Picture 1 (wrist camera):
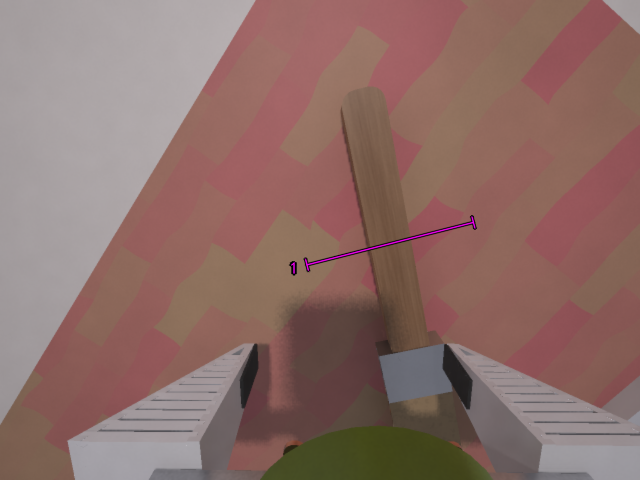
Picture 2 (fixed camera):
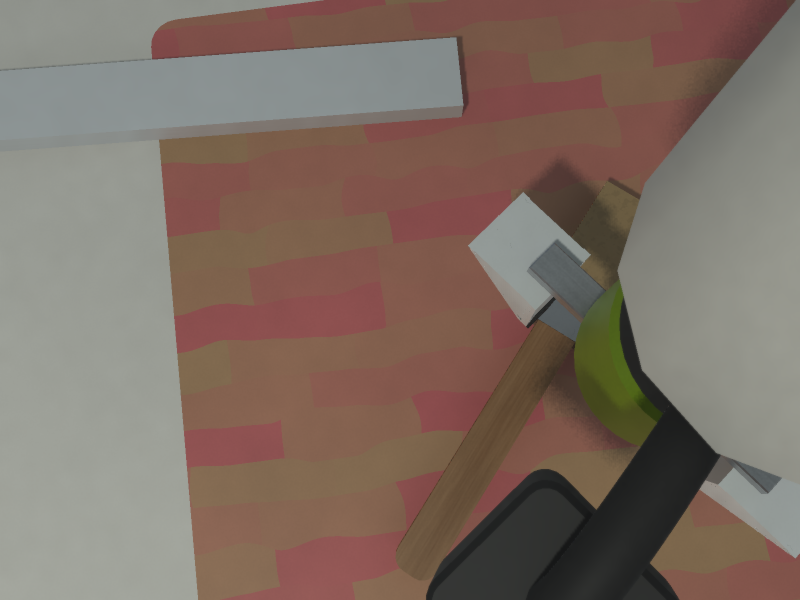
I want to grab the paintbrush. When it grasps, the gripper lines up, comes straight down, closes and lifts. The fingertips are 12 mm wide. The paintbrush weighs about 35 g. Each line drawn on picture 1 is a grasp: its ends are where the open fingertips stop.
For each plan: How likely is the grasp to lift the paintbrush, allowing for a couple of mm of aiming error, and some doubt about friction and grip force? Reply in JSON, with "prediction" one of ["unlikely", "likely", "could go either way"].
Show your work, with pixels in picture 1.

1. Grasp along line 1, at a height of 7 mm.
Open fingertips: (306, 264) and (473, 222)
Way in: clear.
The fingers overlap it by 5 mm from their tips.
Width at the pads: 18 mm
Once gripped, the pads press on it head-on.
Weight: about 35 g
Center of mass: (403, 321), 39 mm horizontally from the middle of where it's gripped
The pads can hold that.
Answer: {"prediction": "likely"}
